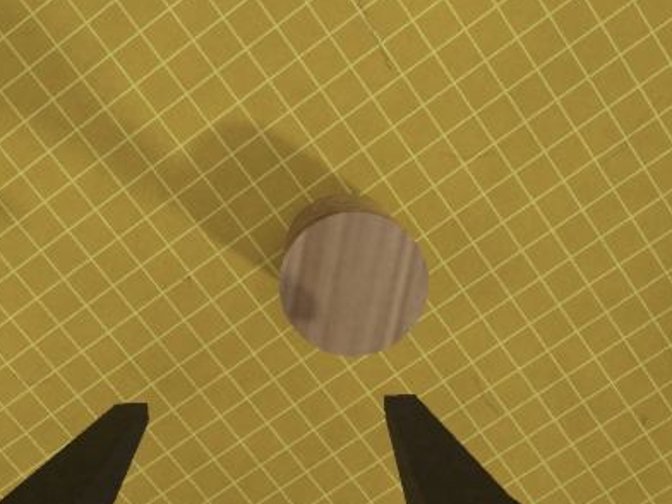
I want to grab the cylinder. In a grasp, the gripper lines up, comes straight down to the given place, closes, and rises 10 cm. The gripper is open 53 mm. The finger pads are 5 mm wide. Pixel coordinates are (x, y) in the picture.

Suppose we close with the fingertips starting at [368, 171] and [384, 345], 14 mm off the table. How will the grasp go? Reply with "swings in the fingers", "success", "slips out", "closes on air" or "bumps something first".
success
